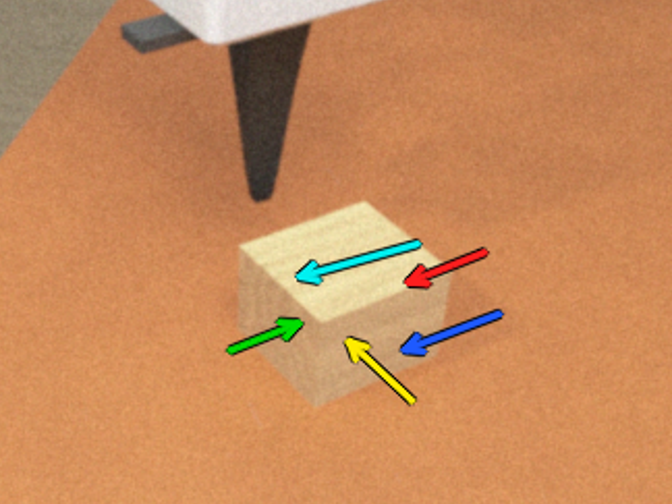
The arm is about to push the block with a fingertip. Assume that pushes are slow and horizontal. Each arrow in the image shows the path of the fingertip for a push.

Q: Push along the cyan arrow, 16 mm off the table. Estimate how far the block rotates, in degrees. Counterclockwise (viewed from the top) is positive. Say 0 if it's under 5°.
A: 40
